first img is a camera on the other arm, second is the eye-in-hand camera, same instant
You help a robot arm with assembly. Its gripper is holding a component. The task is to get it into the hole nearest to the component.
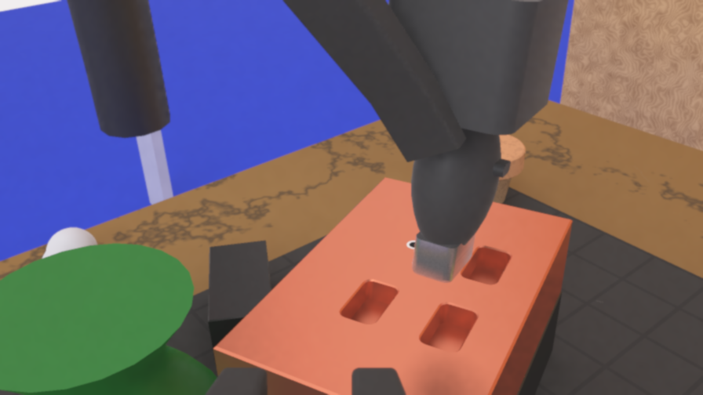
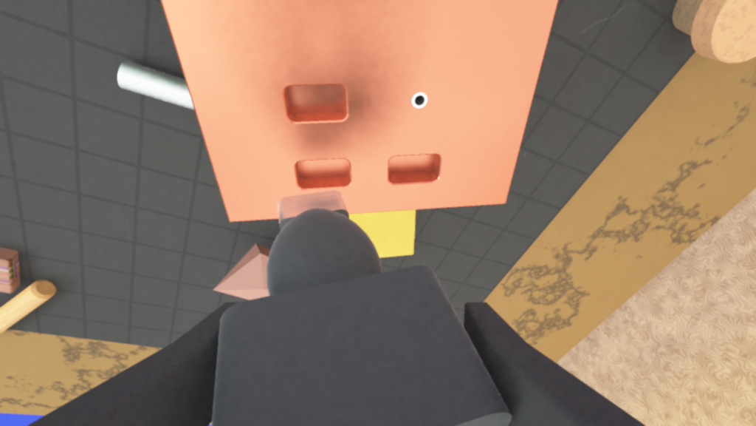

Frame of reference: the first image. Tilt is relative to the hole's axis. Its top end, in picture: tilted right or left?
right
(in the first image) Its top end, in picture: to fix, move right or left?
left
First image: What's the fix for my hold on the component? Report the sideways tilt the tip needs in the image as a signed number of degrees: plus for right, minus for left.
5°
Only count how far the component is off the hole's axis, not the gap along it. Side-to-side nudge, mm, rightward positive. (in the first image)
3.5 mm
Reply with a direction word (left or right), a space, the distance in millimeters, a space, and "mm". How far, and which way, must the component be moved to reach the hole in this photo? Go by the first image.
right 3.5 mm
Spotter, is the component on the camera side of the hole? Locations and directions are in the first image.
Yes
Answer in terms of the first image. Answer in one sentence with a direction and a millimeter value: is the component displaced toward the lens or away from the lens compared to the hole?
It is displaced 2.9 mm toward the lens.
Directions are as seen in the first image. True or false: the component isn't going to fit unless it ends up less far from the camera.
False
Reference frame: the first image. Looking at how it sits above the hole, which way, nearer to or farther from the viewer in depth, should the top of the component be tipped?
Toward the viewer
